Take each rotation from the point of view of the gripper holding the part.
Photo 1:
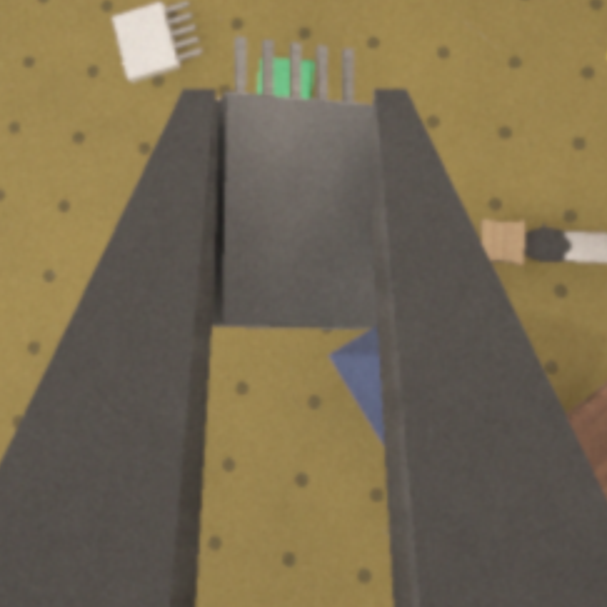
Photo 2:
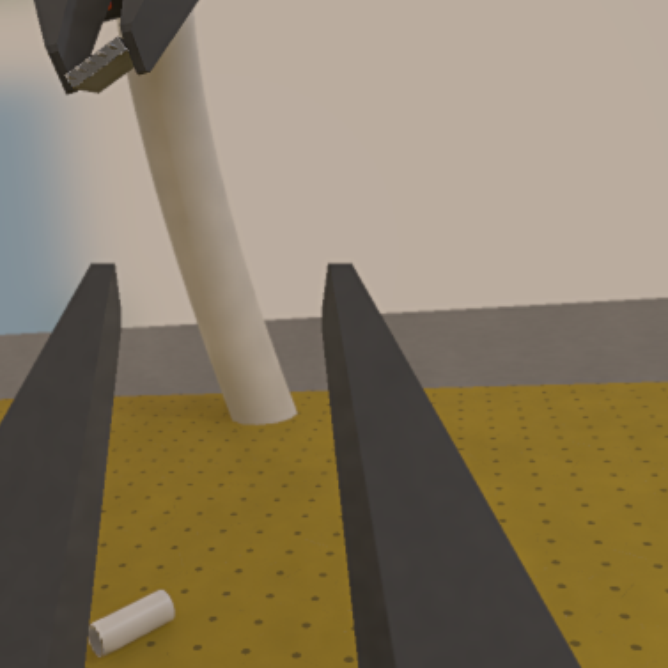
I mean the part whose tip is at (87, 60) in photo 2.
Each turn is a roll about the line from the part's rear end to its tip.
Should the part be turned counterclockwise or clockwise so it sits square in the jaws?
counterclockwise
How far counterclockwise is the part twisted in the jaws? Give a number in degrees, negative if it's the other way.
-20.1
